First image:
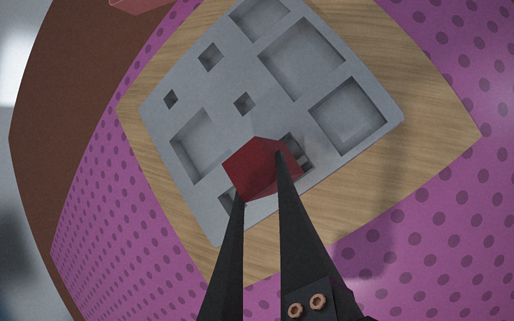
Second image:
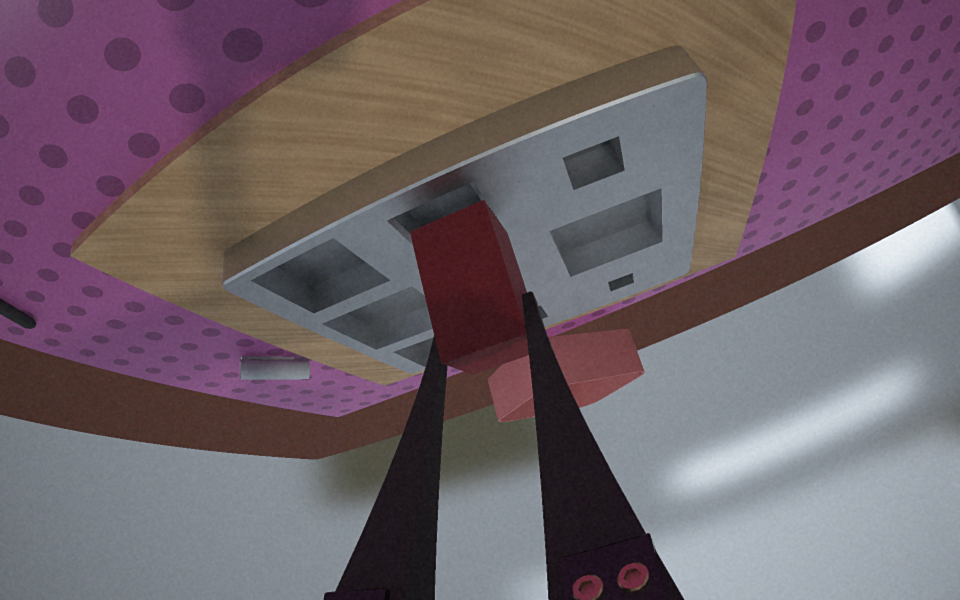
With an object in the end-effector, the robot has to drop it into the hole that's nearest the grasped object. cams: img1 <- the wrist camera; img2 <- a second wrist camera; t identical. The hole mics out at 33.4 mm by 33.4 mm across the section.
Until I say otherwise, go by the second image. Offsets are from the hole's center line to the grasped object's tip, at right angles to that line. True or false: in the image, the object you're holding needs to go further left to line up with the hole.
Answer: True
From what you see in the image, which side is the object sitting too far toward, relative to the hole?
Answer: The right
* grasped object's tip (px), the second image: (461, 231)
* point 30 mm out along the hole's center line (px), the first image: (273, 165)
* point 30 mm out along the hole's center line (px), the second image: (463, 287)
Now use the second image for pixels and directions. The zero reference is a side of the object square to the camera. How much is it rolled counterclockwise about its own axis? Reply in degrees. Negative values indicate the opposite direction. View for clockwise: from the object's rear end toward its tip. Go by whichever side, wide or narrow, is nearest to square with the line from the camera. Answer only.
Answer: 14
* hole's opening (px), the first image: (285, 162)
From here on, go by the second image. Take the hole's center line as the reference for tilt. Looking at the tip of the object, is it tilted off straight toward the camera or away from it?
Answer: Toward
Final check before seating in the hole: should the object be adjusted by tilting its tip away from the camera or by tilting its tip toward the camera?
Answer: It should be adjusted by tilting its tip 4° away from the camera.
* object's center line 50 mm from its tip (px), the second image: (494, 349)
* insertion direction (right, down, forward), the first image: [0.40, -0.06, 0.92]
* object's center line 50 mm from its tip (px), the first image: (251, 170)
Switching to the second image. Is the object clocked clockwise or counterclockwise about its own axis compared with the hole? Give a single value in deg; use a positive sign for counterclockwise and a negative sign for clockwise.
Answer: 0
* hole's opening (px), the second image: (448, 224)
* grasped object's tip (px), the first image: (279, 167)
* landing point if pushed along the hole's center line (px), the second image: (457, 217)
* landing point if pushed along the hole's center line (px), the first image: (281, 167)
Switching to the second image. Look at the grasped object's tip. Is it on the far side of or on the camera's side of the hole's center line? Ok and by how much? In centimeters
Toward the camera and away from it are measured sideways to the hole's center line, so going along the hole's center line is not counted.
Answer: camera's side, 0.3 cm
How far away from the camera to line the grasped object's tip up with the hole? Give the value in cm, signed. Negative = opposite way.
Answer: 0.3
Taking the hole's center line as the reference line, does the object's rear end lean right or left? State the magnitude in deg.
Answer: right, 1°
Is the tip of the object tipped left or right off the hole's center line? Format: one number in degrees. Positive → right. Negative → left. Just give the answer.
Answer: -1
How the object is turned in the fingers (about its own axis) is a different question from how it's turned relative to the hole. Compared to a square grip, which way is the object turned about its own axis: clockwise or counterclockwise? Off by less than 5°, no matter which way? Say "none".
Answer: none
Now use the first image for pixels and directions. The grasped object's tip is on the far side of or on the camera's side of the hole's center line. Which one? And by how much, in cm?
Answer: far side, 0.4 cm
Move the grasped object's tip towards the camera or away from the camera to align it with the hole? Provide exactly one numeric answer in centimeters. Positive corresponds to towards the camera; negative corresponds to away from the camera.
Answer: 0.4
